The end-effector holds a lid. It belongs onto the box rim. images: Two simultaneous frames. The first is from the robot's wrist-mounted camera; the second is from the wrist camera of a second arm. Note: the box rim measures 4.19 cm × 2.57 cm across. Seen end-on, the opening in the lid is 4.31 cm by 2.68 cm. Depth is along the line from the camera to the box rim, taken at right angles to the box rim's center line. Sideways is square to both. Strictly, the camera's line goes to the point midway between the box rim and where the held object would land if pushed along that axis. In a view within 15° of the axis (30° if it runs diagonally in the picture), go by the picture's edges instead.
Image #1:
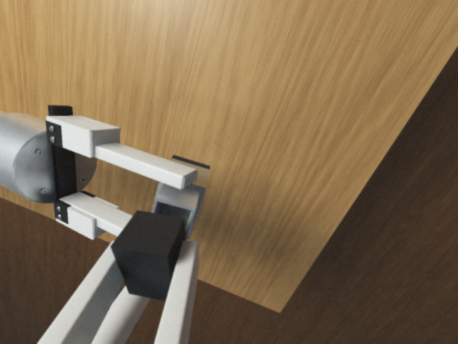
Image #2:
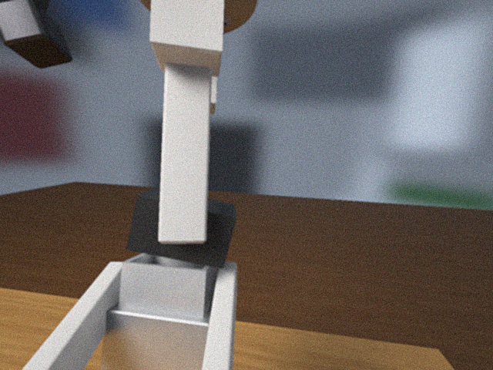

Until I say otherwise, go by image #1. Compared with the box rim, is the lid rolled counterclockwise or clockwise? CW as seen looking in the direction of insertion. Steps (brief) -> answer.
Across its leading end, its midline runs from (143, 235) to (186, 242)
Matched to the box rim, that would run from (143, 231) to (186, 246)
So it's rolled about 15° counterclockwise
Final answer: counterclockwise

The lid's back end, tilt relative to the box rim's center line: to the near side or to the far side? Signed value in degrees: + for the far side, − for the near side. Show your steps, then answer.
If it were straight, the lid would be seen about 43° from end-on
It's seen about 56° from end-on
Its back end leans 56 - 43 = 13° to the far side, so its leading end points to the near side
Final answer: 13

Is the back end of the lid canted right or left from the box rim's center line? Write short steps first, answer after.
Leading end at (164, 239)
20 mm back along its center line: (150, 267)
If it were straight, that would be at (155, 264)
The difference has a component of 3.6 px left
At about 1.84 px/mm, that's 3.6 / 1.84 = 2.0 mm
Its back end leans asin(2.0 / 20) = 6° that way, so its leading end points right
Final answer: left

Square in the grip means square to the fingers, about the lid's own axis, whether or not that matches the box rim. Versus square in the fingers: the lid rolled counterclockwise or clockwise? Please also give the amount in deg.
2° clockwise

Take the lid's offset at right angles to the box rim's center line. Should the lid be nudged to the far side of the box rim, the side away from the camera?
No

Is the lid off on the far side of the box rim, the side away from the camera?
Yes
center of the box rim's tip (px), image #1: (168, 228)
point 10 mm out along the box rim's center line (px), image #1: (164, 239)
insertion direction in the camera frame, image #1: [-0.02, -0.40, 0.92]
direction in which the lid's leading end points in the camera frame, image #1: [0.15, -0.54, 0.83]
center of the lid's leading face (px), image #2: (181, 247)
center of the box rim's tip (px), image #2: (175, 258)
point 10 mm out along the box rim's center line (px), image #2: (176, 239)
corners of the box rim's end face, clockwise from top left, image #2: (122, 262), (151, 249), (219, 256), (205, 271)
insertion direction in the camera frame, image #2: [-0.06, 1.00, -0.03]
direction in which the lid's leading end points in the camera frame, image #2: [-0.25, 0.96, 0.11]
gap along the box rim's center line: 6.4 mm
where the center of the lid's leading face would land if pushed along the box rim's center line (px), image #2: (180, 259)
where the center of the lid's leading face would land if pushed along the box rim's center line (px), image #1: (167, 232)
